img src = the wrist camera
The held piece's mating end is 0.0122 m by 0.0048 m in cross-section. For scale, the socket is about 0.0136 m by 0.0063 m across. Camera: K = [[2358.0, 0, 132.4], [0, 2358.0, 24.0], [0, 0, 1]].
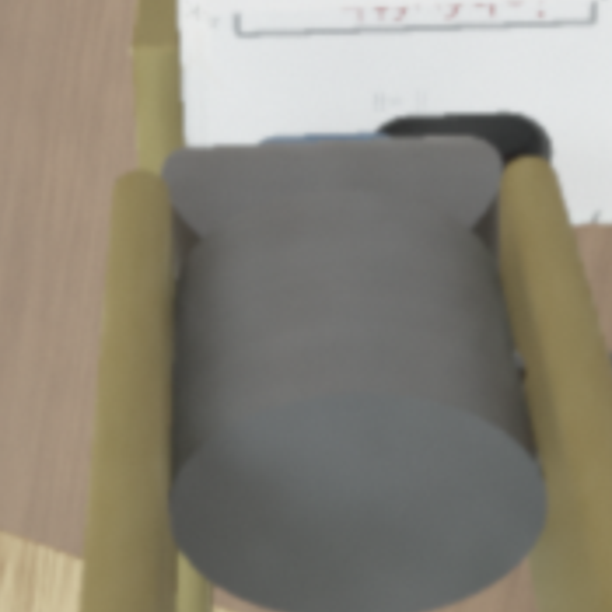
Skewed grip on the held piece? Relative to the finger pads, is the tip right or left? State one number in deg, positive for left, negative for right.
0
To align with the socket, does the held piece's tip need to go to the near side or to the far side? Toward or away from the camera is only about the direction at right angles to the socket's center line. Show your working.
Tip at (324, 159), socket at (457, 155)
Gap along the axis ≈ 5.6 mm
Pushed straight in, it lands at (321, 126)
Its miss has a component of 48.4 px to the near side
Scale that way ≈ 11.28 px/mm
Offset = 48.4 / 11.28 = 4.3 mm
Answer: far side
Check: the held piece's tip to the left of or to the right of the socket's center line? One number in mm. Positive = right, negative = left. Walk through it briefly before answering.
Tip at (324, 159), socket at (457, 155)
Gap along the axis ≈ 5.6 mm
Pushed straight in, it lands at (321, 126)
Its miss has a component of 130.6 px left
Scale that way ≈ 12.76 px/mm
Offset = 130.6 / 12.76 = 10.2 mm
Answer: -10.2
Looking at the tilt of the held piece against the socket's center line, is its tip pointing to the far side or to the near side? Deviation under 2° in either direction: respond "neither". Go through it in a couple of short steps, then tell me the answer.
Tip at (324, 159)
30 mm back along its center line: (344, 377)
If it were straight, that would be at (344, 375)
The difference has a component of 2.5 px to the far side
At about 13.11 px/mm, that's 2.5 / 13.11 = 0.2 mm
Its rear end leans asin(0.2 / 30) = 0° that way
Answer: neither
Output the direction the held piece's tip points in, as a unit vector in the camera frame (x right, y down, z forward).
[0.03, -0.42, 0.91]
